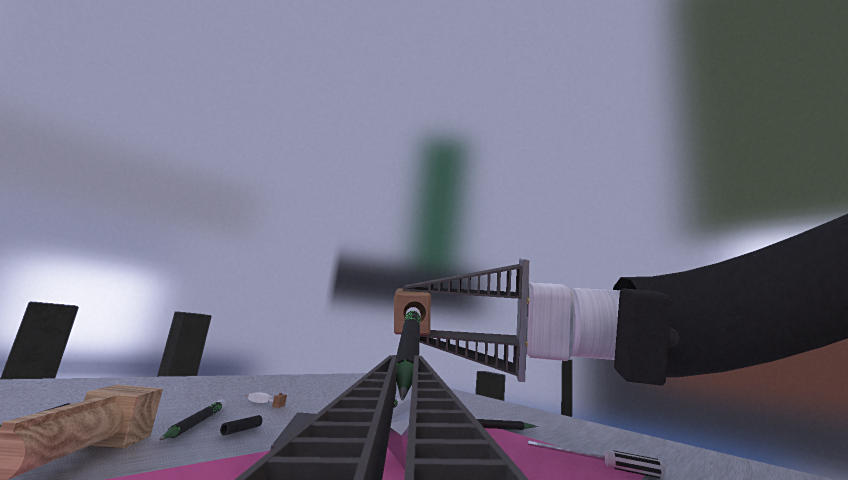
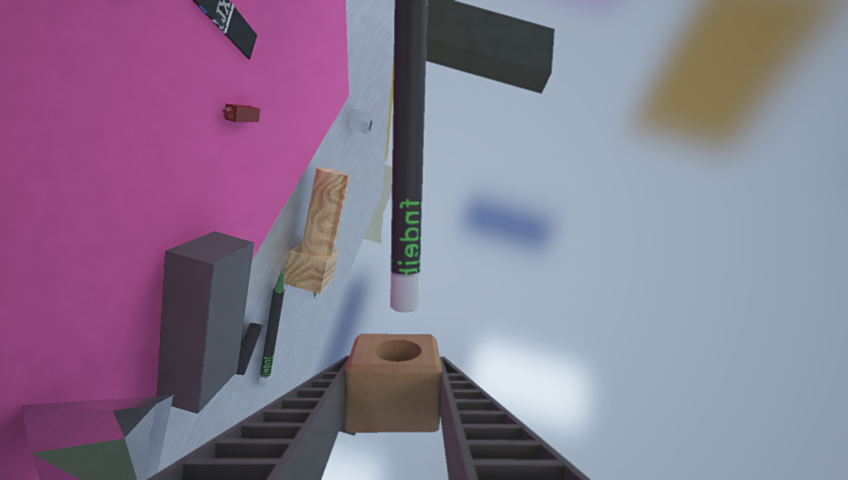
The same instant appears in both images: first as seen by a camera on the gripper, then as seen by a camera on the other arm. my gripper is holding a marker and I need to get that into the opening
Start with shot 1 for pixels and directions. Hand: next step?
It's lined up and straight, so slide it straight in.

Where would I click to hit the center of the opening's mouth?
(414, 312)

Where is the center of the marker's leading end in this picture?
(413, 314)

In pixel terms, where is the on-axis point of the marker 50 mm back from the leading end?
(411, 330)

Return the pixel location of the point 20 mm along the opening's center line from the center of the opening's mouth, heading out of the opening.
(414, 317)

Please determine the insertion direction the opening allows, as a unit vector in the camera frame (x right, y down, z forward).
[0.00, 0.00, 1.00]

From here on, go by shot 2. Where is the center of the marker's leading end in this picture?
(404, 308)

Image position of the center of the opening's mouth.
(398, 350)

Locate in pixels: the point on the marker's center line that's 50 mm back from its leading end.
(407, 178)

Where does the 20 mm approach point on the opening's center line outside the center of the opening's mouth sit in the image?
(398, 301)

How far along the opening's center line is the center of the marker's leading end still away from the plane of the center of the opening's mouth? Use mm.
17.0 mm

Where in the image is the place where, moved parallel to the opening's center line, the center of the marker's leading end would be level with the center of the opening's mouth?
(403, 349)

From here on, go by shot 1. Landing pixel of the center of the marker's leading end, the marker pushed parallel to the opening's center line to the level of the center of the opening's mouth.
(413, 309)
